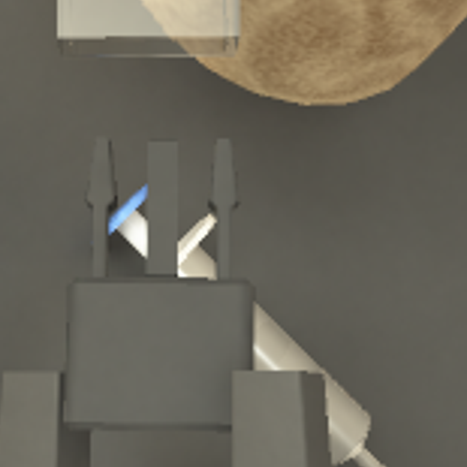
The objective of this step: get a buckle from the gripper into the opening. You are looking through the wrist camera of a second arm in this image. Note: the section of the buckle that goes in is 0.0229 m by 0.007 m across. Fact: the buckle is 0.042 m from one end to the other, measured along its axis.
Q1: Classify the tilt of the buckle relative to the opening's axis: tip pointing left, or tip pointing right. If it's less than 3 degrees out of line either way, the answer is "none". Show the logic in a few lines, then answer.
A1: Tip at (163, 143)
30 mm back along its center line: (160, 345)
If it were straight, that would be at (165, 345)
The difference has a component of 5.3 px left
At about 6.89 px/mm, that's 5.3 / 6.89 = 0.8 mm
Its back end leans asin(0.8 / 30) = 2° that way, so its tip points right
=> none
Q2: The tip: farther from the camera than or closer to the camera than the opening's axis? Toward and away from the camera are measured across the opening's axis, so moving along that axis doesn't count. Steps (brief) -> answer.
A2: Tip at (163, 143), opening at (148, 47)
Gap along the axis ≈ 13.6 mm
Pushed straight in, it lands at (162, 58)
Its miss has a component of 11.1 px farther from the camera
Scale that way ≈ 1.85 px/mm
Offset = 11.1 / 1.85 = 6.0 mm
=> Farther
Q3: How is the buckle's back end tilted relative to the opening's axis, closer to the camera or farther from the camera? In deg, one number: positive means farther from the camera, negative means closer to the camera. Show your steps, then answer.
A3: If it were straight, the buckle would be seen about 78° from end-on
It's seen about 77° from end-on
Its back end leans 78 - 77 = 1° closer to the camera, so its tip points farther from the camera
=> -1
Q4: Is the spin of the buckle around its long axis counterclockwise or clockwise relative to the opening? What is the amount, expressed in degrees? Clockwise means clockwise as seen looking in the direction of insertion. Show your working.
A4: Across its tip, its midline runs from (96, 142) to (230, 144)
Matched to the opening, that would run from (95, 142) to (230, 144)
So it's rolled about 1° counterclockwise
=> Counterclockwise, 1 degree
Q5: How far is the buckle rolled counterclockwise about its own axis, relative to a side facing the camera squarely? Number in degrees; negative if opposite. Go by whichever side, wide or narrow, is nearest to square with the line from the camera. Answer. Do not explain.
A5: +1
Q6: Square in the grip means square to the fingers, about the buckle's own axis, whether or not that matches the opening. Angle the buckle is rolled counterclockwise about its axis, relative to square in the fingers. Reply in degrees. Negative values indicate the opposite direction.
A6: -26
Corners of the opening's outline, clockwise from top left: (68, 40), (228, 39), (224, 53), (72, 55)
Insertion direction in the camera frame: [-0.01, -0.96, 0.28]
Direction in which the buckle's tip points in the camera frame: [0.01, -0.95, 0.31]
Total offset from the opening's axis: 6.3 mm
